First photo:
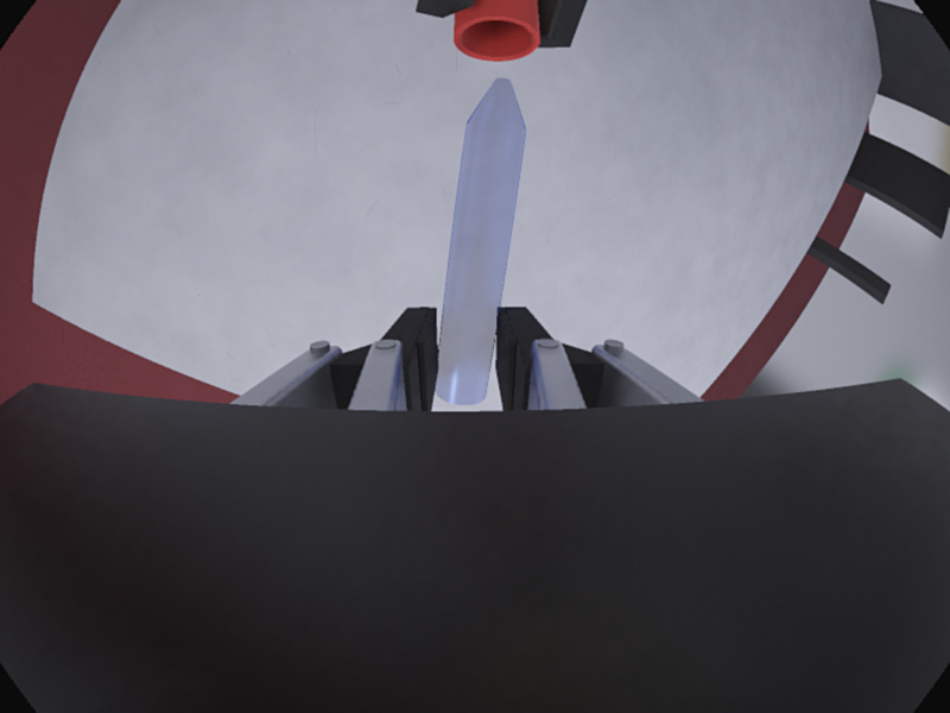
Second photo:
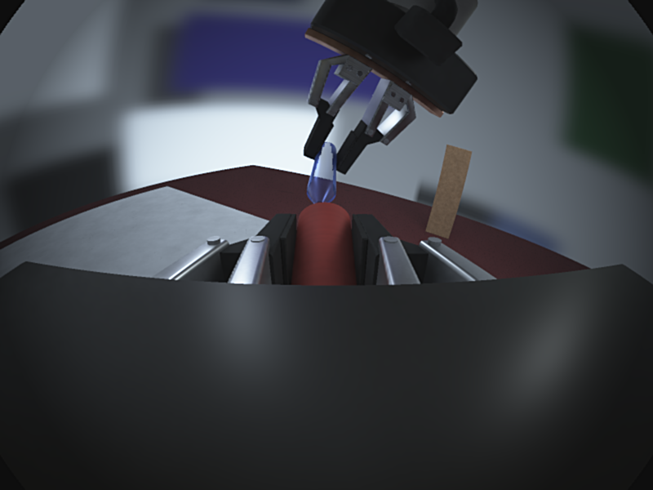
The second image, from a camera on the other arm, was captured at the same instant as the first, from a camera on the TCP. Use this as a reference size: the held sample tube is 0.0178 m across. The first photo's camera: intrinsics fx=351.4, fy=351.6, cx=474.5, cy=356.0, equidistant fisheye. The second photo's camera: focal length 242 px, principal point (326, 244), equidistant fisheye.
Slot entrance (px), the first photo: (496, 41)
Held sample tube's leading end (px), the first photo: (503, 80)
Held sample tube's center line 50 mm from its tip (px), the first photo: (481, 235)
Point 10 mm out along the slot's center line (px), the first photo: (496, 66)
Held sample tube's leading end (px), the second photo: (319, 204)
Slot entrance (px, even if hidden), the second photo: (324, 222)
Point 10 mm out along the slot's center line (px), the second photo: (324, 209)
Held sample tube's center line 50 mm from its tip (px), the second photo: (324, 171)
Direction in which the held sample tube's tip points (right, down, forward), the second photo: [-0.04, 0.63, -0.78]
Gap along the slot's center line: 14 mm
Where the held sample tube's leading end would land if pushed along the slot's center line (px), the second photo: (319, 222)
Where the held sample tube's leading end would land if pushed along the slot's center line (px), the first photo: (502, 44)
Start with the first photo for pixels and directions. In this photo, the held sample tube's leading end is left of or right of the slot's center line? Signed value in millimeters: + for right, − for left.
2
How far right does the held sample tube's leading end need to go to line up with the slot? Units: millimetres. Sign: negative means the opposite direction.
-2
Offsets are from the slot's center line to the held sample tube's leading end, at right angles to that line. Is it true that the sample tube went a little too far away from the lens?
Yes
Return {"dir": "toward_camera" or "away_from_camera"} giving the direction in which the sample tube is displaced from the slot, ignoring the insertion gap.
{"dir": "away_from_camera"}
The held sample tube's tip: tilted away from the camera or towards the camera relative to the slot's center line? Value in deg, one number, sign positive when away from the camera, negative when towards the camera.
-7
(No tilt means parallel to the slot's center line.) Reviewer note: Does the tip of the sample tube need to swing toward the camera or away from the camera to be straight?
The tip needs to swing 7° away from the camera.
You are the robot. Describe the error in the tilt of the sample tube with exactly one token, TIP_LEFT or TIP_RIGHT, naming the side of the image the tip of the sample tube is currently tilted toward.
TIP_RIGHT
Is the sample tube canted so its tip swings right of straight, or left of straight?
Right
